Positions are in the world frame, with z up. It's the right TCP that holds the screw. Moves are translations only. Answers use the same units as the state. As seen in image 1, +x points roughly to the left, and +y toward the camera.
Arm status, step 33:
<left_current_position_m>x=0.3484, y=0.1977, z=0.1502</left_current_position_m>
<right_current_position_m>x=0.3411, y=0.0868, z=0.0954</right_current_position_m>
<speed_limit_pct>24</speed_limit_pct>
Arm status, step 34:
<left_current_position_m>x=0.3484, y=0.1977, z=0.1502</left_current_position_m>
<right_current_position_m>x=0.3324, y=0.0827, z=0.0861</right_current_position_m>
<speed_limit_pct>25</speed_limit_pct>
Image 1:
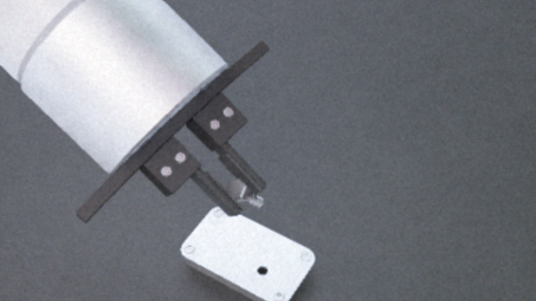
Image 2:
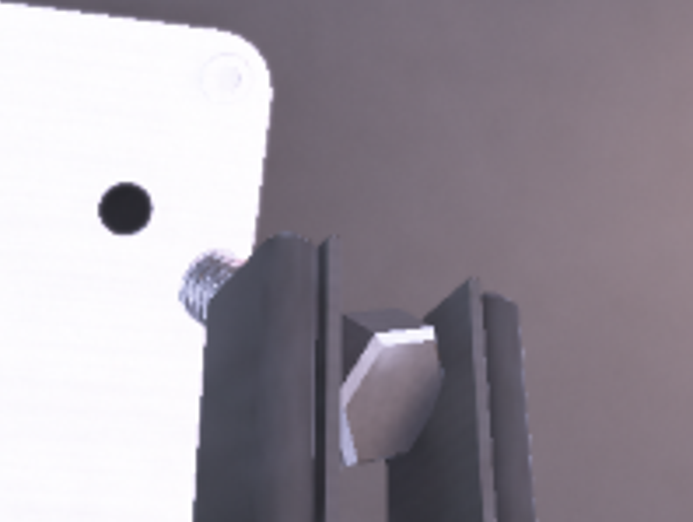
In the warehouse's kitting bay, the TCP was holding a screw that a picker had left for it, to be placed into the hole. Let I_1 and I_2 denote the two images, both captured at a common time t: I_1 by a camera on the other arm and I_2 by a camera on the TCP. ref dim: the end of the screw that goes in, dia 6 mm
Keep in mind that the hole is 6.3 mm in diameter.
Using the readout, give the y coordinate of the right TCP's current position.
0.0827
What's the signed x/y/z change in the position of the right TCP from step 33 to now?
x=-0.0087, y=-0.0041, z=-0.0093
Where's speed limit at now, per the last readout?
25%
